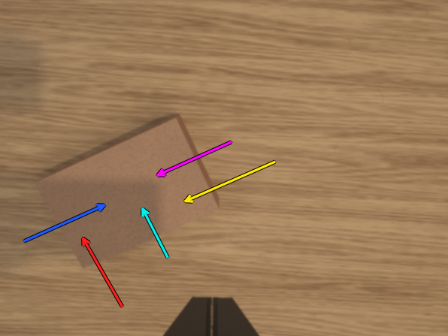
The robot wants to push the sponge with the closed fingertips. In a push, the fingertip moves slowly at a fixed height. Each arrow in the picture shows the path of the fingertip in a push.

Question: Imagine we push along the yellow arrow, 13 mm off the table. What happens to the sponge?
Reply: It slides, and turns clockwise by about 15° (seen from above).
